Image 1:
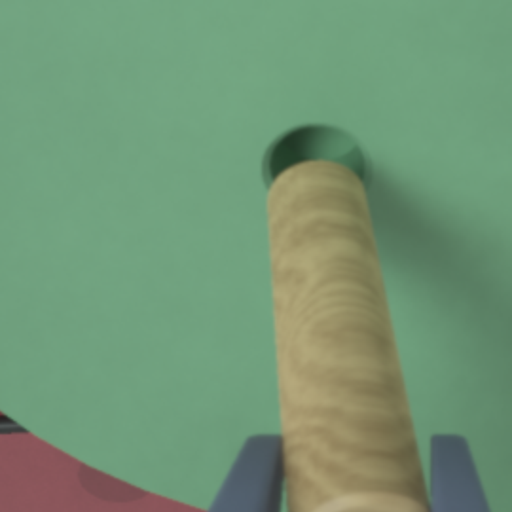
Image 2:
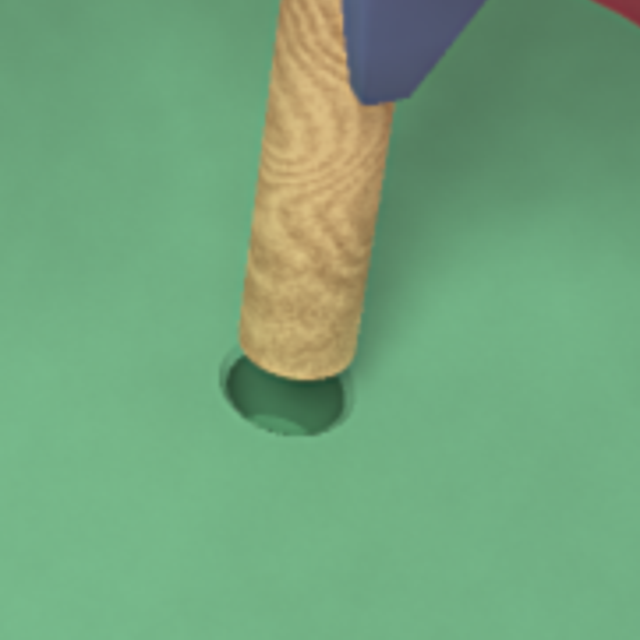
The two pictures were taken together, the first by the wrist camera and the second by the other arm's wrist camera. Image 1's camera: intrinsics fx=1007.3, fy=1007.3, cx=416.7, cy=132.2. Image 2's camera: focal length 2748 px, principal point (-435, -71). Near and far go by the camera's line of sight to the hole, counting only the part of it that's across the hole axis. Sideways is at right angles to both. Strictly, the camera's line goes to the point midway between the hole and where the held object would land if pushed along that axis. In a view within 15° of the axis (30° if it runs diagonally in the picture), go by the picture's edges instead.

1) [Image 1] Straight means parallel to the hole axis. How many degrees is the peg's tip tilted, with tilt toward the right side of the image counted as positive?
-7°
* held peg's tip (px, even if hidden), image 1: (316, 198)
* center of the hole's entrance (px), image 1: (317, 170)
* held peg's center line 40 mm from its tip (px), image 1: (356, 493)
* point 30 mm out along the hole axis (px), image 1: (305, 353)
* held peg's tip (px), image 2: (295, 345)
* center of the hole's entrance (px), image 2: (287, 384)
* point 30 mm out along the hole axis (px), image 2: (337, 160)
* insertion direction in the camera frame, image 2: [0.02, 0.77, 0.63]
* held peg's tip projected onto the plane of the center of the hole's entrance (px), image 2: (287, 384)
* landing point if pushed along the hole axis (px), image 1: (318, 171)
